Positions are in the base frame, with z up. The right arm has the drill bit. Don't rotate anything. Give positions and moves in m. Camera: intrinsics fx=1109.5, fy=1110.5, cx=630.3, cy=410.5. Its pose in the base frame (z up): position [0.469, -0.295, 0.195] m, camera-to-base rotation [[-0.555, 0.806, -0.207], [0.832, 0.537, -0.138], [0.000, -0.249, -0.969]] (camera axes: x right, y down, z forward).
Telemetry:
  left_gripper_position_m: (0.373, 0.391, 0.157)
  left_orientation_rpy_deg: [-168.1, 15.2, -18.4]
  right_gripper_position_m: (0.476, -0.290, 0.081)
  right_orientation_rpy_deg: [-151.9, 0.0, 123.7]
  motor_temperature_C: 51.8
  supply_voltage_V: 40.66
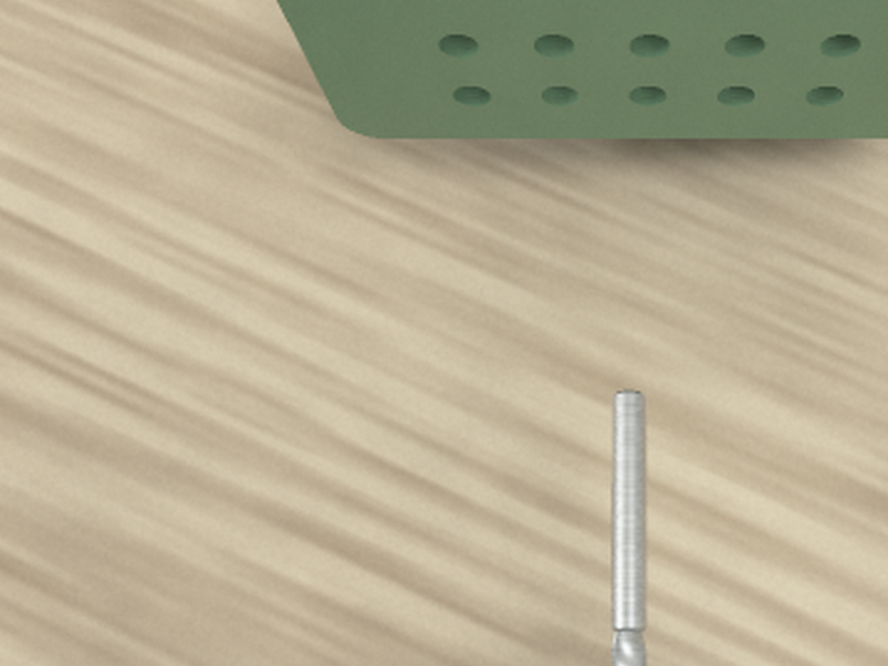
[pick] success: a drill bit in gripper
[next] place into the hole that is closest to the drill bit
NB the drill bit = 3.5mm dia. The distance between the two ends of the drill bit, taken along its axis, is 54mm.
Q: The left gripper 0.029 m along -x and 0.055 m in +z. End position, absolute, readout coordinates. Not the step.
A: (0.344, 0.391, 0.212)

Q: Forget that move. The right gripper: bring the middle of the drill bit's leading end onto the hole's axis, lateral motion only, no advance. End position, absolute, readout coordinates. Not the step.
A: (0.475, -0.288, 0.083)
